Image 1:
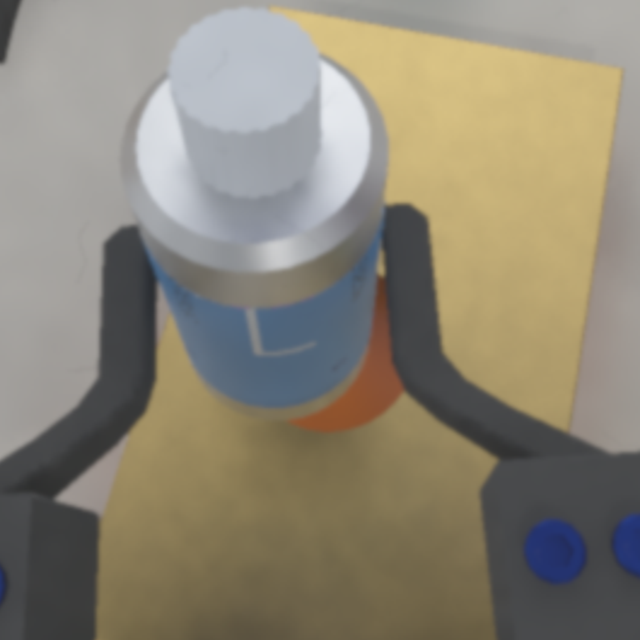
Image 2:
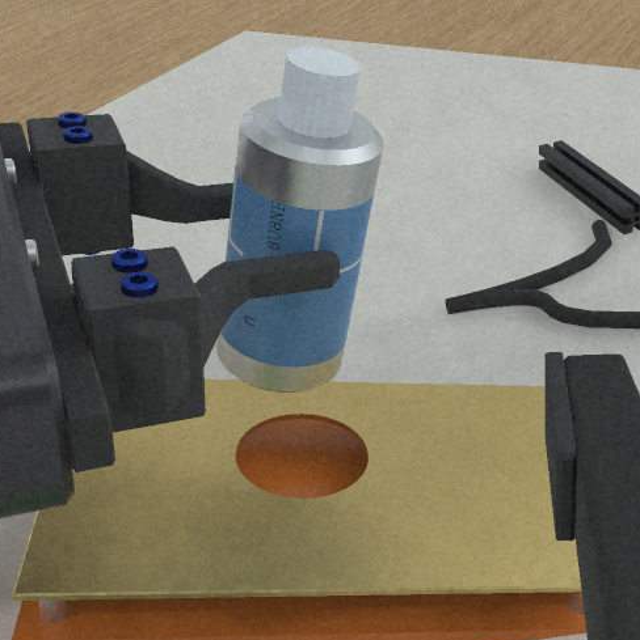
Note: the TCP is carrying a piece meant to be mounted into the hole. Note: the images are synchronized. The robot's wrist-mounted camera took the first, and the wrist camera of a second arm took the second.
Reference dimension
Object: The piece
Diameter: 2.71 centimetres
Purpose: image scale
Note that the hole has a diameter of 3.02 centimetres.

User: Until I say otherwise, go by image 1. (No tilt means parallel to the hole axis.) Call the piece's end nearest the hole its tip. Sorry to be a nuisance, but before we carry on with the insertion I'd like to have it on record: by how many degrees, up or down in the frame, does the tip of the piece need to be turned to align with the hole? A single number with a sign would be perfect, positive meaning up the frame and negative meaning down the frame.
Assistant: +5°

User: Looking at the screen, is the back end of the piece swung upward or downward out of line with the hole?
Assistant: upward

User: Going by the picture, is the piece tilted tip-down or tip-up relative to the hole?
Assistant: tip-down

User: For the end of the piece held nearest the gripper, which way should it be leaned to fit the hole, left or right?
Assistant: left

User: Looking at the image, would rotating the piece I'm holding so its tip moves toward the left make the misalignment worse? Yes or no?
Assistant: Yes

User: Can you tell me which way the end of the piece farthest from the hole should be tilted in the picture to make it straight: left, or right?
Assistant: Left

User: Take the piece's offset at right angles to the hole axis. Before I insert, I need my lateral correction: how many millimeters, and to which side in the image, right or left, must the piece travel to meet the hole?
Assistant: 6 mm, right

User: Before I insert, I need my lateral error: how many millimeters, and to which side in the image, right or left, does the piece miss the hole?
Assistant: 6 mm, left

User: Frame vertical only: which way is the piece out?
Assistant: Toward the bottom
